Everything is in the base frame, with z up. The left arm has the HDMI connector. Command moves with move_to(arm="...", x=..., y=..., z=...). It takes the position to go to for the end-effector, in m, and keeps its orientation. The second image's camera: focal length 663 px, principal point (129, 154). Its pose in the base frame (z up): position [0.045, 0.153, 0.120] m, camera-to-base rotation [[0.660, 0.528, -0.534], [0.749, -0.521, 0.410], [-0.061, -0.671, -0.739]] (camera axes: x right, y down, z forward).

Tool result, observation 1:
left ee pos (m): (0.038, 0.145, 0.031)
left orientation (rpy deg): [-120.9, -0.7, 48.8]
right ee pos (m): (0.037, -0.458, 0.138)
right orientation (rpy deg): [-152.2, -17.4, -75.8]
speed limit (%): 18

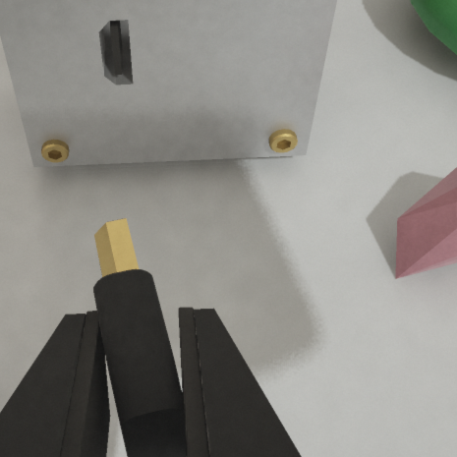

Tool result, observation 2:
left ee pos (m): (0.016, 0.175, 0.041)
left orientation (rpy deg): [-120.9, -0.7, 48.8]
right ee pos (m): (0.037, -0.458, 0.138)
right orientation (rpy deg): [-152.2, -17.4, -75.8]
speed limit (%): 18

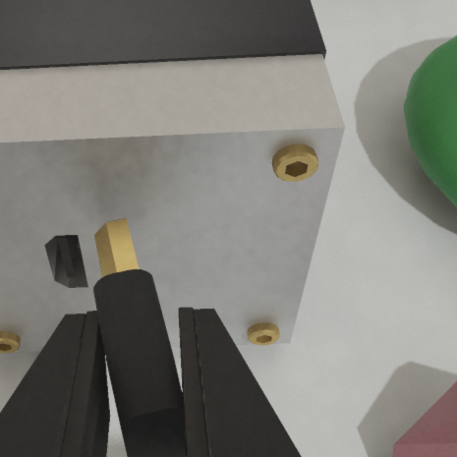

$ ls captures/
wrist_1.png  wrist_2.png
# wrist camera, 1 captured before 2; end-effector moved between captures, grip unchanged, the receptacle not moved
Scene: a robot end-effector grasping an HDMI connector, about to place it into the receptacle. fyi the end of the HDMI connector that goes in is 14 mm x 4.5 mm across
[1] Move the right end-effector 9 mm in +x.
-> move_to(arm="right", x=0.046, y=-0.458, z=0.138)
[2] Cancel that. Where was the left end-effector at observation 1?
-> (0.038, 0.145, 0.031)
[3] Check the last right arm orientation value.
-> [-152.2, -17.4, -75.8]
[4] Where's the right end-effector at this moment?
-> (0.037, -0.458, 0.138)
